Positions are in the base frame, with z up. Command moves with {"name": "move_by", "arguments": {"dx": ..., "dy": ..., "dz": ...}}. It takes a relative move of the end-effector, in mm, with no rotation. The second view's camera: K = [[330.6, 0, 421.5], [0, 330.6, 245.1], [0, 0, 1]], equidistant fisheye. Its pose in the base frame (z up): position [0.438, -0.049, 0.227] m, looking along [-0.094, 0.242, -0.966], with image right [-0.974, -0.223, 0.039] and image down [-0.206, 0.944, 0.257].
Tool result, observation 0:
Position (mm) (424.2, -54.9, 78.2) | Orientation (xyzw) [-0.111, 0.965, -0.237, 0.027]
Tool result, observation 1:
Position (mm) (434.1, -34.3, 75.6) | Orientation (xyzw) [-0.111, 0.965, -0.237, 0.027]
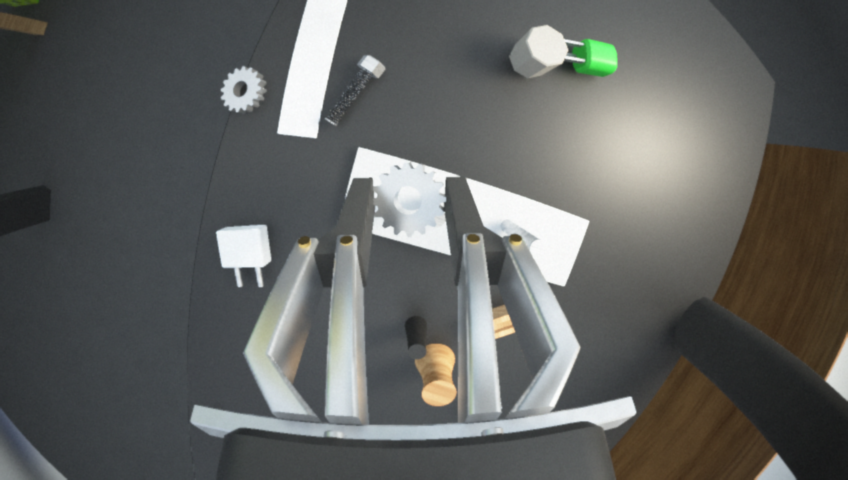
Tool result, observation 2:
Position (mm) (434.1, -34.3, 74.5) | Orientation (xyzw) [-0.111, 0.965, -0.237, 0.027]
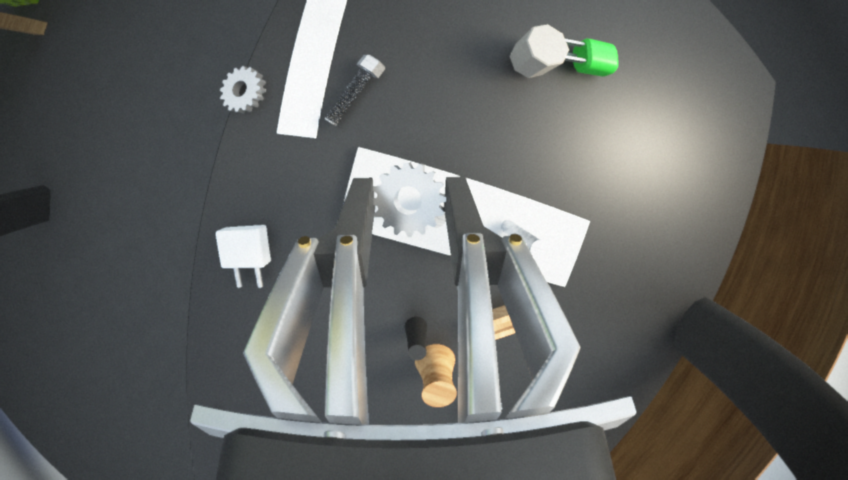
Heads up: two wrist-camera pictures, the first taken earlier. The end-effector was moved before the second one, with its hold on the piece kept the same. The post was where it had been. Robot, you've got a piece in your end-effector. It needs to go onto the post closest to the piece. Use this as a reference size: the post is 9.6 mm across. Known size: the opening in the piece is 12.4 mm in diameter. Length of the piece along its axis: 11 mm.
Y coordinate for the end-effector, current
-34.3 mm
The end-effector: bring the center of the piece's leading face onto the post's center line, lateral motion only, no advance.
{"name": "move_by", "arguments": {"dx": -14.6, "dy": 7.7, "dz": 0.0}}
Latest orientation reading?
[-0.111, 0.965, -0.237, 0.027]
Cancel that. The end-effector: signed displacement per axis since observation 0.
(9.9, 20.6, -3.7)
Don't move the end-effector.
{"name": "move_by", "arguments": {"dx": 0.0, "dy": 0.0, "dz": 0.0}}
